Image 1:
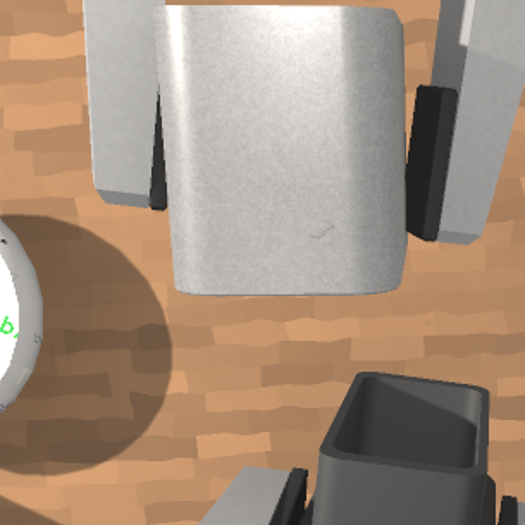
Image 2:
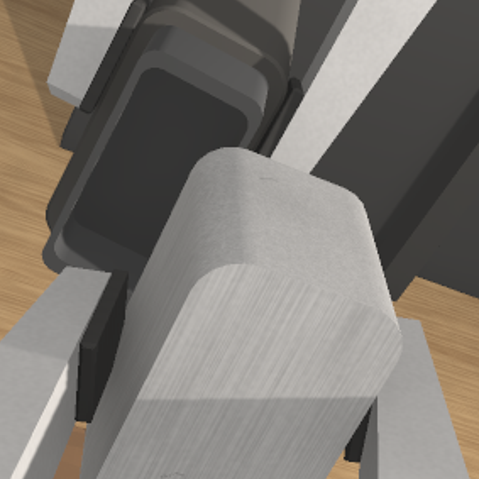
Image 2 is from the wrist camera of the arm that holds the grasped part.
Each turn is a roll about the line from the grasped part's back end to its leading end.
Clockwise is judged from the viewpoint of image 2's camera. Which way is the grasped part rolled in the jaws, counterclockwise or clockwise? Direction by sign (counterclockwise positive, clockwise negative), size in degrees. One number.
-18
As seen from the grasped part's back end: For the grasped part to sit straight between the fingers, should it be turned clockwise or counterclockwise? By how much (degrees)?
18 deg counterclockwise
